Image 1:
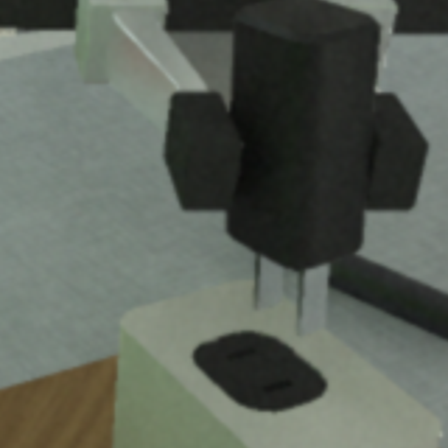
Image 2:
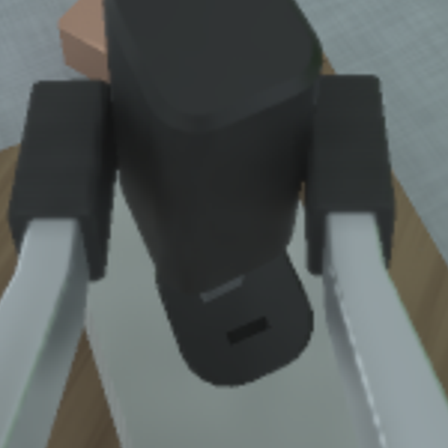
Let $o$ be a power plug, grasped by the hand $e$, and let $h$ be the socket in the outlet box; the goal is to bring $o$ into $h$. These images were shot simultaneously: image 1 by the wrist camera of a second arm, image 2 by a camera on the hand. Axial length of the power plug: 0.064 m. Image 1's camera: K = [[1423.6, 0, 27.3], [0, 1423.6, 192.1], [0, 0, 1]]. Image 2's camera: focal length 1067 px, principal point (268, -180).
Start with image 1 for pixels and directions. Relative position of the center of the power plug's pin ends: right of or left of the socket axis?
Right
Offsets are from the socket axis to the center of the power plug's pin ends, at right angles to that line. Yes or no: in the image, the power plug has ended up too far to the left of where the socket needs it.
No
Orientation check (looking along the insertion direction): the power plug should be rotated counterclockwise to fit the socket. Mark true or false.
False
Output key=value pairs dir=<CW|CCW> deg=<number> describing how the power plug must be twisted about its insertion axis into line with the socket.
dir=CW deg=4
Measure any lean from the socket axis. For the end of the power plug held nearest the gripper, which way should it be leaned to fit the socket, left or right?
right
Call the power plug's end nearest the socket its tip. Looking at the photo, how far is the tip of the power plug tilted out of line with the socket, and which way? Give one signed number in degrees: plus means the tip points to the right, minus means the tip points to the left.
3°
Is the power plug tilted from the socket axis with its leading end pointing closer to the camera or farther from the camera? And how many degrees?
Closer, 4°
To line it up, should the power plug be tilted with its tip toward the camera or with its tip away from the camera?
Tilt it 4° with its tip away from the camera.
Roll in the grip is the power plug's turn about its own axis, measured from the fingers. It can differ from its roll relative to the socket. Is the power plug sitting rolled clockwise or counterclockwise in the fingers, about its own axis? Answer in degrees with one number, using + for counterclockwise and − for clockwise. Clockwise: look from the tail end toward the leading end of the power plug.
26
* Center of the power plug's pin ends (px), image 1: (288, 319)
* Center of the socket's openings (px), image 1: (258, 369)
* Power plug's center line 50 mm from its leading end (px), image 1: (302, 84)
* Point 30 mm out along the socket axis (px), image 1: (274, 243)
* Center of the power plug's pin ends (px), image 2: (203, 252)
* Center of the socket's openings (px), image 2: (232, 293)
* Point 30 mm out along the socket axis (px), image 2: (232, 196)
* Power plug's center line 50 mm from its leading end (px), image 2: (209, 82)
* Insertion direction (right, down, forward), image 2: [-0.02, 0.76, 0.65]
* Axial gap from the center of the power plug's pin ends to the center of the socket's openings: 13 mm
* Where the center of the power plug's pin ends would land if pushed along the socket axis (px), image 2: (204, 290)
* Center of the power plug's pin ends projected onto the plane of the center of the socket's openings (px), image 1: (281, 370)
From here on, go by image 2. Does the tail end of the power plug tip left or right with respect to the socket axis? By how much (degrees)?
Right, 2°
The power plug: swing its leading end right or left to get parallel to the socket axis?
Right
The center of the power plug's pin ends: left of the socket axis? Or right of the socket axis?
Left
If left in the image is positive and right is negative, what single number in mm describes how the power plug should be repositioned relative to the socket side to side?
-5 mm
